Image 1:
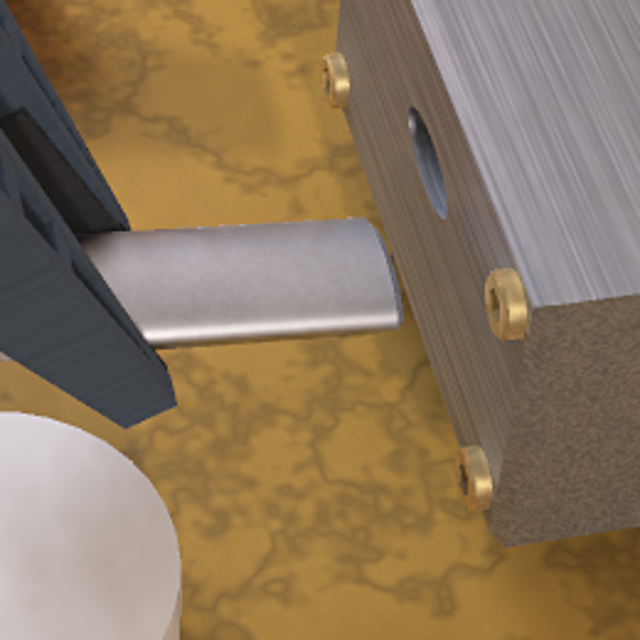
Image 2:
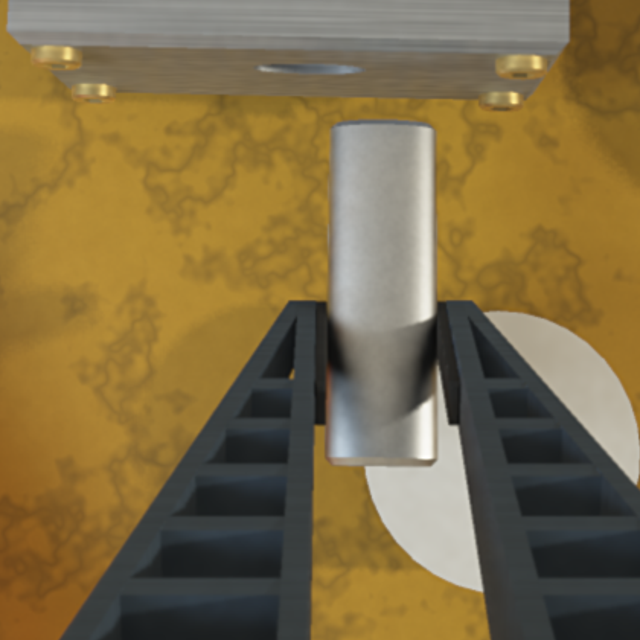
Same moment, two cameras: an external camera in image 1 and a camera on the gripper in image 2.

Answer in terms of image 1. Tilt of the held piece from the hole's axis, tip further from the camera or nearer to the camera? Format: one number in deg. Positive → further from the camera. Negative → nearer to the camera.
5.4

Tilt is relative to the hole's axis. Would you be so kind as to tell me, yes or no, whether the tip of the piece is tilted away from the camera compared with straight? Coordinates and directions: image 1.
Yes

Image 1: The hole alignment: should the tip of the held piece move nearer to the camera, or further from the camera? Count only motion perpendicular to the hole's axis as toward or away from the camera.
Further

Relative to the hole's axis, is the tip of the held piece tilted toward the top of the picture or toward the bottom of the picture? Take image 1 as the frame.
Down
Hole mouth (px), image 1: [427, 161]
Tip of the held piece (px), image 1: [386, 273]
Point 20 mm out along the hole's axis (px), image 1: [243, 185]
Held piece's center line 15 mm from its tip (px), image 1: [247, 282]
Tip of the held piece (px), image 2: [382, 124]
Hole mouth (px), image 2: [309, 68]
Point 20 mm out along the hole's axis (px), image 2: [305, 211]
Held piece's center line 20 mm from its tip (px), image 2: [382, 262]
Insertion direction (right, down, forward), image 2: [0.02, -0.99, 0.16]
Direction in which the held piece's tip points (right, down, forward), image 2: [0.01, -0.96, 0.27]
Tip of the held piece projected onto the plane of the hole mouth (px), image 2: [383, 77]
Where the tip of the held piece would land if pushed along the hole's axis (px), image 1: [448, 265]

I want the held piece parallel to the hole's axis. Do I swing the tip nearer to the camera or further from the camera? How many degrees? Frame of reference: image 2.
6.7° nearer
